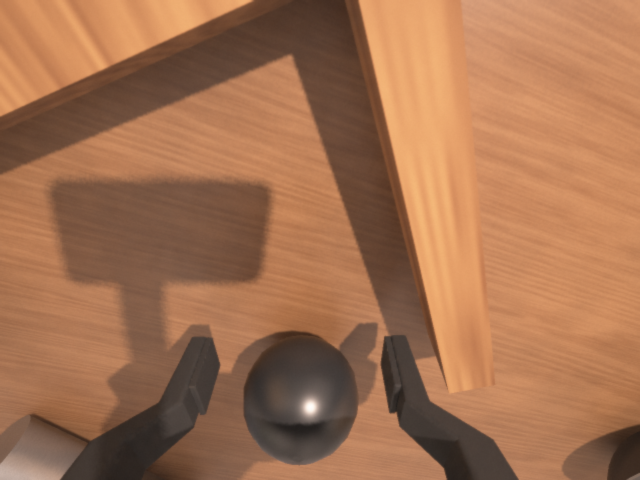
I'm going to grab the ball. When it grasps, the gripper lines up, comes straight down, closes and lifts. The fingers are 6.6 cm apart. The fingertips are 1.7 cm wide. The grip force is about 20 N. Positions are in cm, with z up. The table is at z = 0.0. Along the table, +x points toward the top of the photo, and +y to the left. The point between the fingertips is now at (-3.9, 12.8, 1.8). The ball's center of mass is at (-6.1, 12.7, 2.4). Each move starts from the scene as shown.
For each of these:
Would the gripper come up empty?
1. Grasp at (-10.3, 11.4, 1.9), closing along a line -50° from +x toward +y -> Yes
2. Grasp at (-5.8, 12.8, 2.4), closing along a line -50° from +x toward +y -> No
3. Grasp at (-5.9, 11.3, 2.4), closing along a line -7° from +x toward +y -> No
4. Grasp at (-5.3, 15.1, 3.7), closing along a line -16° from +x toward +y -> Yes
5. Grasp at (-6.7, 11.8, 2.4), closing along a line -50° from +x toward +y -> No
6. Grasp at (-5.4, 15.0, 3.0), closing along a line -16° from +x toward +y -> Yes
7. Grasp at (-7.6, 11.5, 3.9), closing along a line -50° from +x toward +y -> Yes
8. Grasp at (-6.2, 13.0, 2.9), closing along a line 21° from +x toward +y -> No
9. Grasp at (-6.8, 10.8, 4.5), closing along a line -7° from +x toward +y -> Yes
